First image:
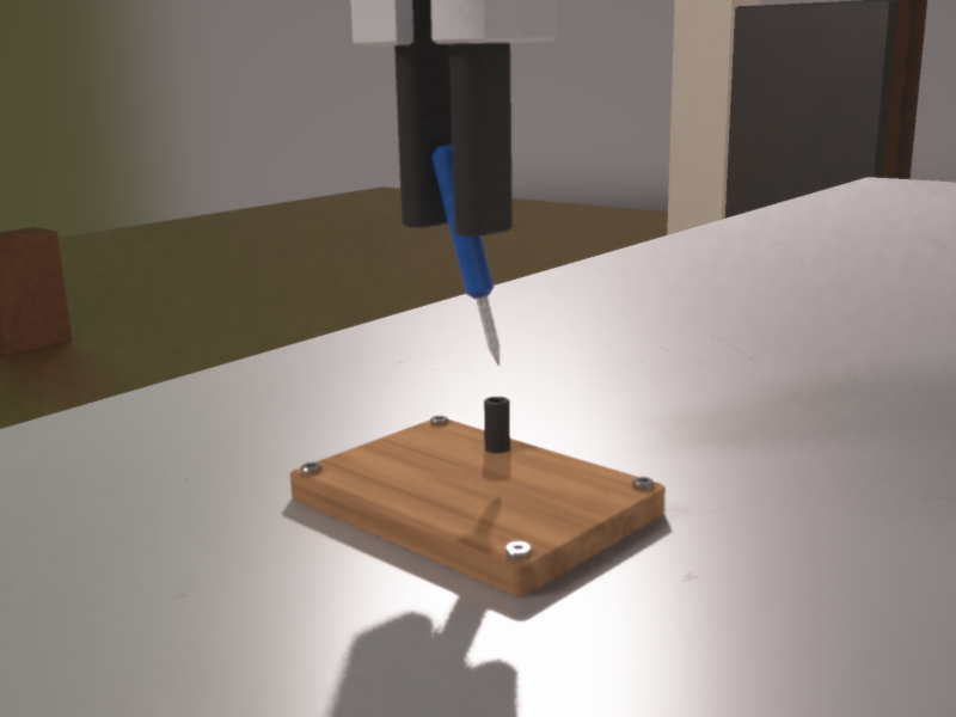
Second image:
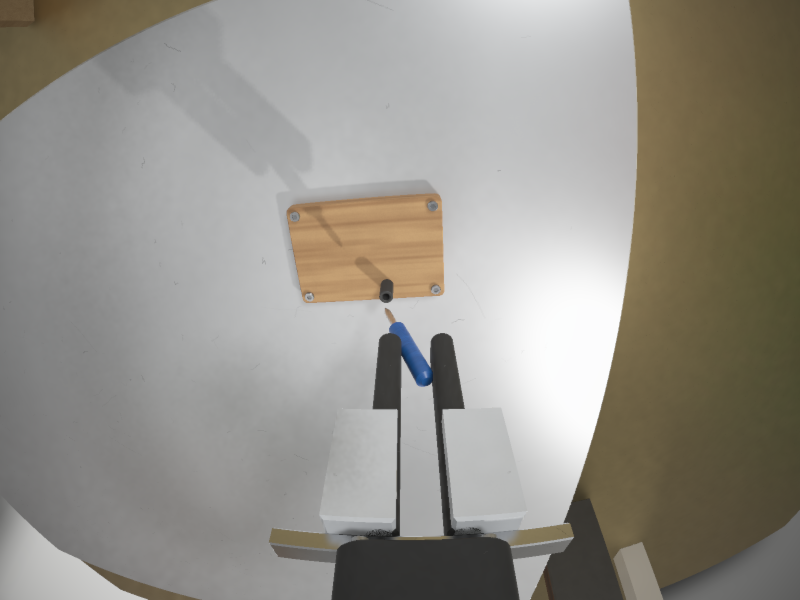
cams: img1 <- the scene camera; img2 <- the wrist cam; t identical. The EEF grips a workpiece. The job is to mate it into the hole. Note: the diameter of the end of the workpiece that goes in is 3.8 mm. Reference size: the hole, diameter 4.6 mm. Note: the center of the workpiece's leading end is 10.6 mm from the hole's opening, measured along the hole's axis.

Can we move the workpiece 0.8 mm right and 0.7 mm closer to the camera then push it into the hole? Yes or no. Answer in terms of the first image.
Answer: No. That move goes the wrong way. Tilt the workpiece's rear end 13° right and 12° closer to the camera, pivoting on its tip. Shift the workpiece 0.8 mm left and 0.7 mm closer to the camera. Then guide it straight in.
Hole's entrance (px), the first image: (496, 399)
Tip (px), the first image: (498, 366)
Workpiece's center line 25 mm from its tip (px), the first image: (479, 286)
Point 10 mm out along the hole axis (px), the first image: (496, 368)
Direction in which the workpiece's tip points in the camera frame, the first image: [0.24, 0.97, 0.07]
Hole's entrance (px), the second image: (386, 297)
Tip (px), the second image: (385, 307)
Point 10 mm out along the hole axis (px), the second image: (385, 305)
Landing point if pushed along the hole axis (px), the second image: (385, 298)
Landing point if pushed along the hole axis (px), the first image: (499, 398)
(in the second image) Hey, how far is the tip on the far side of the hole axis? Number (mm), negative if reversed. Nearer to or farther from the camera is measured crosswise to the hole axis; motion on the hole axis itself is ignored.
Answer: +1.1
